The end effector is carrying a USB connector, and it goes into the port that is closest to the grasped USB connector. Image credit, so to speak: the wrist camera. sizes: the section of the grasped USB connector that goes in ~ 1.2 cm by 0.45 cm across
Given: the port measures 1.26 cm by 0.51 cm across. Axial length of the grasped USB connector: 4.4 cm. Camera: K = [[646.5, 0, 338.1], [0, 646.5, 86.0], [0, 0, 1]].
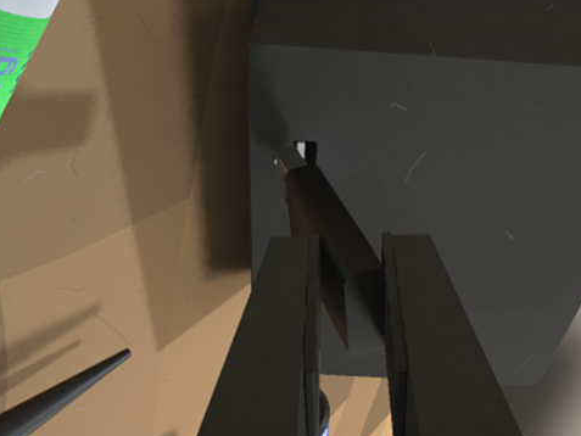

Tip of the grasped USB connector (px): (288, 172)
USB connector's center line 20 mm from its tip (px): (317, 225)
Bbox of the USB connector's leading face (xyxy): [274, 145, 300, 199]
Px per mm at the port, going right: 4.7
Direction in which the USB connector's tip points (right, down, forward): [-0.34, -0.36, 0.87]
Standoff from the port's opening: 3.6 mm
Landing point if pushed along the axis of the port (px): (289, 160)
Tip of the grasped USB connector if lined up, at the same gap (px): (303, 174)
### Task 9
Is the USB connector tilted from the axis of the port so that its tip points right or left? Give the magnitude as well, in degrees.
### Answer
19 degrees left
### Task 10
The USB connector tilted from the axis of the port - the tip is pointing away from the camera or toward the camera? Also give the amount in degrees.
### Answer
18 degrees away
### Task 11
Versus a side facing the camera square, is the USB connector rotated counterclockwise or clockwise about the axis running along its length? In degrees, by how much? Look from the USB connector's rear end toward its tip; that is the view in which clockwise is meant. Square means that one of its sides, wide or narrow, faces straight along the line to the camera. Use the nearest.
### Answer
20 degrees clockwise
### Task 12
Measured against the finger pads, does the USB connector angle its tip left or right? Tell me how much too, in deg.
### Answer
19 degrees left
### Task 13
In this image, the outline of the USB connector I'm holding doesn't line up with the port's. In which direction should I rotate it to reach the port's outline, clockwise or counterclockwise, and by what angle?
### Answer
Clockwise, 5°.
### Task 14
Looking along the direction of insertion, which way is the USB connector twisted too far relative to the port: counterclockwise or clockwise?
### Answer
counterclockwise
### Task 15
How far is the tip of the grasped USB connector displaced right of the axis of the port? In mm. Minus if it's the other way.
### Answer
-3.2
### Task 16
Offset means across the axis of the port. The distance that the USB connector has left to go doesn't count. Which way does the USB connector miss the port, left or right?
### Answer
left
